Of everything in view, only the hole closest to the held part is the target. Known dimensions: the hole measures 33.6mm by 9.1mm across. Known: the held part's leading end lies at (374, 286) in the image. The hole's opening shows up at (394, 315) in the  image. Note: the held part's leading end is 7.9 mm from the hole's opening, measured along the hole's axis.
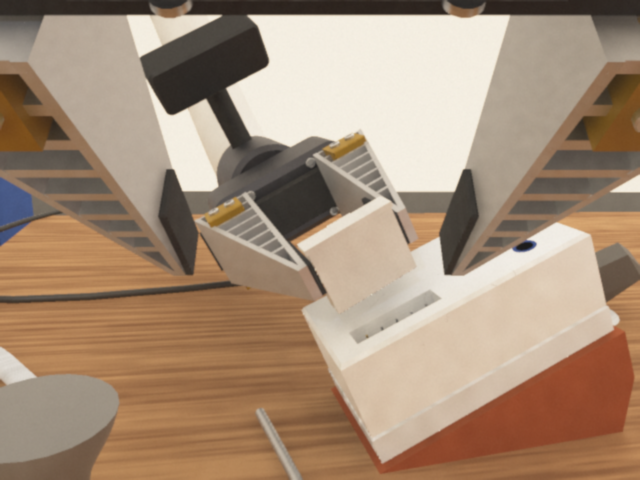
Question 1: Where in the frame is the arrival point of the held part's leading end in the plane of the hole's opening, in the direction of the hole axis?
(381, 304)
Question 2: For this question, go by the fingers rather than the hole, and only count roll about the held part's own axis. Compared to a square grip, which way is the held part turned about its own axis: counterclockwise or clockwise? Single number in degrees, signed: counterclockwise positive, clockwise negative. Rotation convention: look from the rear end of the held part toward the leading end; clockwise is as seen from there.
0
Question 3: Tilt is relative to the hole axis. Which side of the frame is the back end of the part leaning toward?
Left
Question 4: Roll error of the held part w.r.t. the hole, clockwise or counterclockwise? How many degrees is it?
2° counterclockwise
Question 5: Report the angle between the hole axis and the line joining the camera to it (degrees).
58
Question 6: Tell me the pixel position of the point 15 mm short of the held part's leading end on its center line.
(357, 252)
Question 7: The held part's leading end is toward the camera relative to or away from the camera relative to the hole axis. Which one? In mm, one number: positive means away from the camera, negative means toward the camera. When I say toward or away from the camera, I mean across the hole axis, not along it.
10.8
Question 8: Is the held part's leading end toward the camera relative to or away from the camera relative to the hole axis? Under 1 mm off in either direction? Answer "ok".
away
